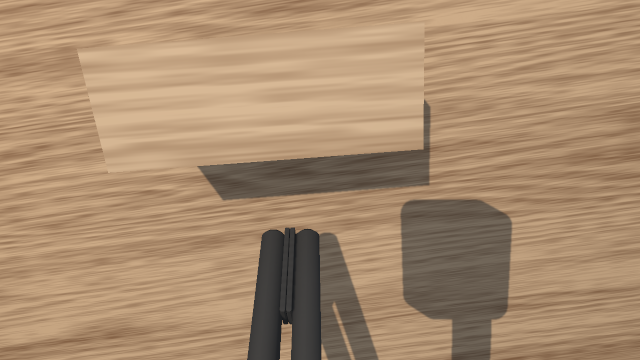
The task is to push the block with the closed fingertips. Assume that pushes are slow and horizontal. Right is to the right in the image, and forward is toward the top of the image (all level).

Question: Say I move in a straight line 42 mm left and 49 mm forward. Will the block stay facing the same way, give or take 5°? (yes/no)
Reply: no

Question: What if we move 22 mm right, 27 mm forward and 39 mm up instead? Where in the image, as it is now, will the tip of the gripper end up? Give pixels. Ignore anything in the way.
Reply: (373, 200)
